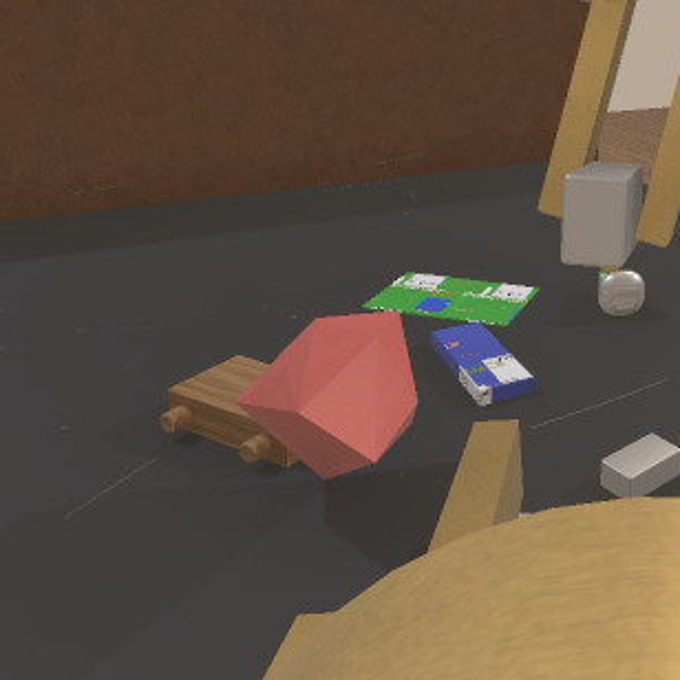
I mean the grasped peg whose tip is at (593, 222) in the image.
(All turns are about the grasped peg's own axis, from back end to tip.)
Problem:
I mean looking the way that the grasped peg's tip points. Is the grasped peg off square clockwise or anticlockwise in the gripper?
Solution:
clockwise
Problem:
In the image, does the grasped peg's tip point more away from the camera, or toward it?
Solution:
toward
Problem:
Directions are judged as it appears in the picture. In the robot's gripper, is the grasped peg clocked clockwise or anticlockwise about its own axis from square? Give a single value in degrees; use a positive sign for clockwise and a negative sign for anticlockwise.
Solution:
-12
